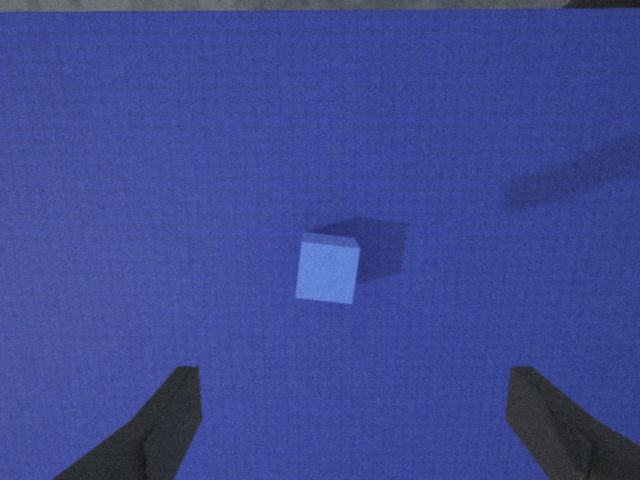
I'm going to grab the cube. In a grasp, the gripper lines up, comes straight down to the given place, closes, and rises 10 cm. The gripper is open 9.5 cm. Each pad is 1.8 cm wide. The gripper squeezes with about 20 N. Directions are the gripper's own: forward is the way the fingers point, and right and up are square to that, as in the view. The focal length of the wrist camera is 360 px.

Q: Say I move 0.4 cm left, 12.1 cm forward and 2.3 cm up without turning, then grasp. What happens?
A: It's held firmly, and lifts cleanly.

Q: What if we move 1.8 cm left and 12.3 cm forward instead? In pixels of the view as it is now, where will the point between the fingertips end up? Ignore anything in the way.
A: [308, 277]

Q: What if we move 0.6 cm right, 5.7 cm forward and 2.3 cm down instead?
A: [355, 364]

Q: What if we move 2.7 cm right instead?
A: [440, 393]
